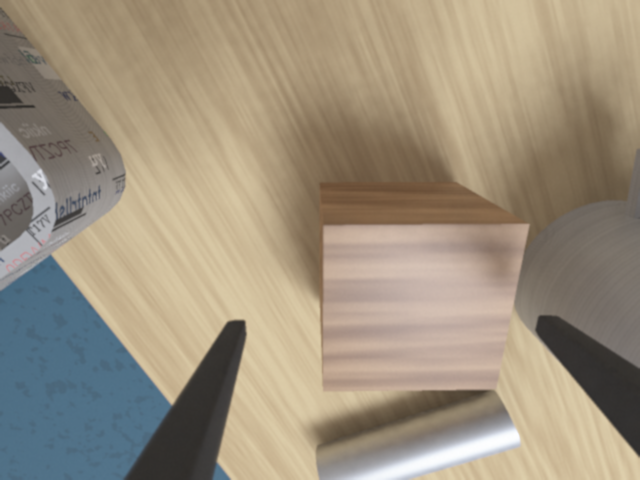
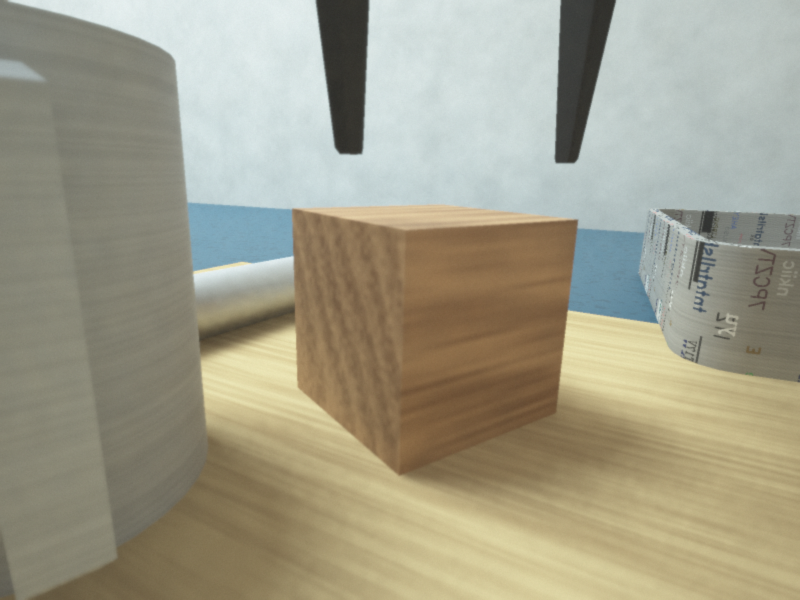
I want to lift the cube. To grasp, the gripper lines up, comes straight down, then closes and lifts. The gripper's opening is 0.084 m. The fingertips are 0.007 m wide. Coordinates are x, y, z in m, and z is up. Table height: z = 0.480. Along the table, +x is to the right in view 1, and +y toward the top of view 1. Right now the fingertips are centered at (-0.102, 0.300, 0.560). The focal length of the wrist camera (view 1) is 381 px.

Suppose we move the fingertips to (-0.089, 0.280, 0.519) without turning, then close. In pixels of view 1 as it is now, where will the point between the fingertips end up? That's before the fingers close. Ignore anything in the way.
(401, 309)

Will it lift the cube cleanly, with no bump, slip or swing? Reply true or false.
true
